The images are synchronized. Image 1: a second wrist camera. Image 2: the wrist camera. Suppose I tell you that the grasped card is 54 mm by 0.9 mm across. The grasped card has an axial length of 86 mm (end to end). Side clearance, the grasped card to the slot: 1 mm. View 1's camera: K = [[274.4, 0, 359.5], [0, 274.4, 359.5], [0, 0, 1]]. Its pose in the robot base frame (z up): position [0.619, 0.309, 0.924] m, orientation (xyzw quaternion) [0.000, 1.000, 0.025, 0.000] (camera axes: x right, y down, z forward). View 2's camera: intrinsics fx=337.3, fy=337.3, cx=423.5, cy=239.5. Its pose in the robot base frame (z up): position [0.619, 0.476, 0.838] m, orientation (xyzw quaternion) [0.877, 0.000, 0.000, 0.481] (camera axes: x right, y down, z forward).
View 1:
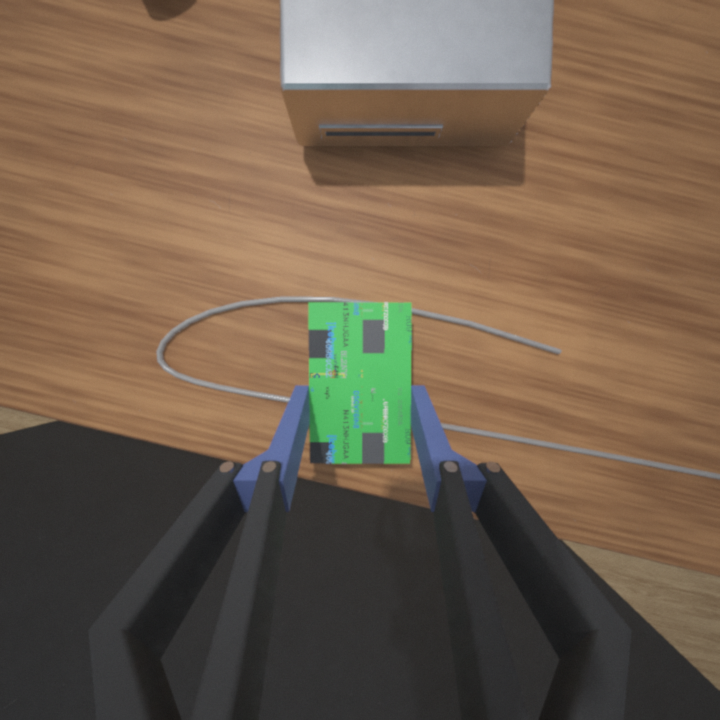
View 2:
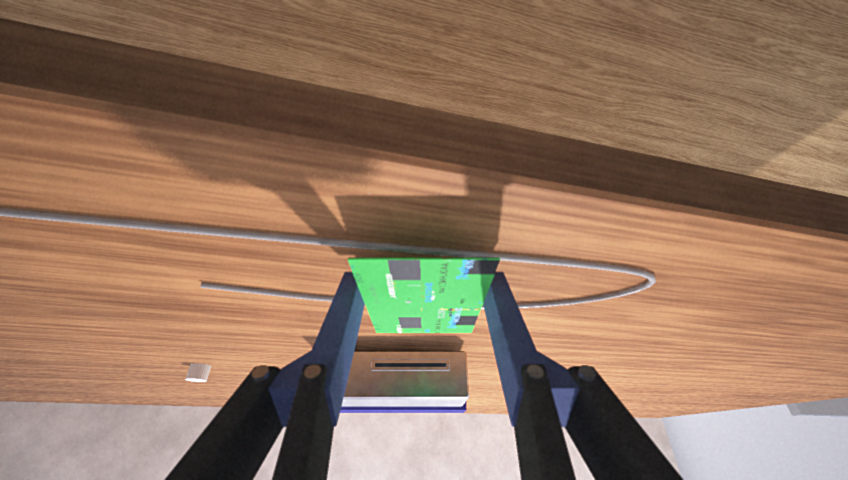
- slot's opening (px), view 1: (380, 133)
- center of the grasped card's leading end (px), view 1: (359, 302)
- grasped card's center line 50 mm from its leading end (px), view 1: (359, 397)
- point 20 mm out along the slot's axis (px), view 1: (380, 174)
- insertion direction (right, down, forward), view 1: [0.00, -1.00, -0.05]
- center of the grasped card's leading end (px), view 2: (423, 332)
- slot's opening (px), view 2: (410, 364)
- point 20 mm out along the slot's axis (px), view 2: (409, 358)
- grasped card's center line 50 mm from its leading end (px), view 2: (423, 298)
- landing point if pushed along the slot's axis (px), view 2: (423, 365)
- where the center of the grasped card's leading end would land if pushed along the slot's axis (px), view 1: (359, 132)
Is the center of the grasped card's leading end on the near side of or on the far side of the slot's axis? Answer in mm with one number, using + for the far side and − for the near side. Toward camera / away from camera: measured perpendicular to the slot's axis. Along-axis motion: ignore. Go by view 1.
-1.1
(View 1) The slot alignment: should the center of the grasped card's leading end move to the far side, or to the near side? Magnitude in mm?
far side, 1.1 mm
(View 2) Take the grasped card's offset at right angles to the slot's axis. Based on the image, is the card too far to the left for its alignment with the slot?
No
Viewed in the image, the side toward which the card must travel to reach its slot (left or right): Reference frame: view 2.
Left
